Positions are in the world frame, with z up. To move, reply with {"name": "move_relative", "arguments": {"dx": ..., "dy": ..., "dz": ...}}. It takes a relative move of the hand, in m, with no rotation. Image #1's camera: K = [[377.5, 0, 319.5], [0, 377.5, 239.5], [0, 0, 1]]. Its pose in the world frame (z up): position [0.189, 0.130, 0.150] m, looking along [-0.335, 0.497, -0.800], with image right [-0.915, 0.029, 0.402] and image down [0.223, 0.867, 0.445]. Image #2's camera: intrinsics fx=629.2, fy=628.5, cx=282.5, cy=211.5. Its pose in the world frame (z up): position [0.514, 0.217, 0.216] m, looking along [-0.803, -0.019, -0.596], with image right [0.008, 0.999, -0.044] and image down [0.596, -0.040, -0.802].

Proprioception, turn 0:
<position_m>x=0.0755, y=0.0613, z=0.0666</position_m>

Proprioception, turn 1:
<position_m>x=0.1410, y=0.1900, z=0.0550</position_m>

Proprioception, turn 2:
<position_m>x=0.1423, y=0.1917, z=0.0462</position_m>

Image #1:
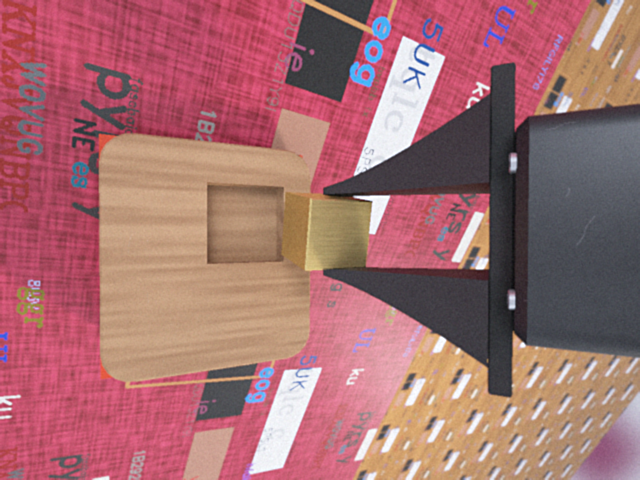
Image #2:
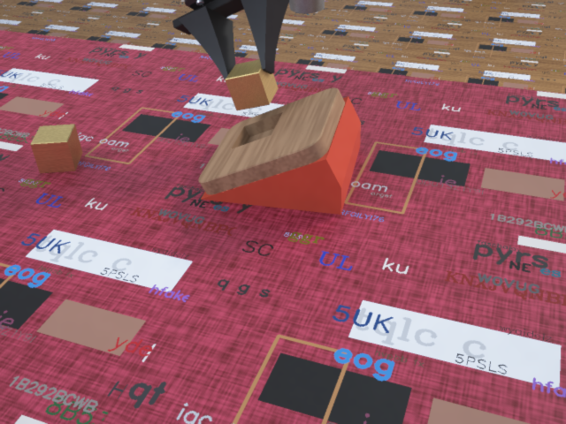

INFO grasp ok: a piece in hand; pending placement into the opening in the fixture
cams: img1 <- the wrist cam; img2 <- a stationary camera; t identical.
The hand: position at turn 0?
x=0.0755, y=0.0613, z=0.0666
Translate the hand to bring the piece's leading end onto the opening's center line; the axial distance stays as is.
{"name": "move_relative", "arguments": {"dx": 0.0211, "dy": -0.0053, "dz": 0.0000}}
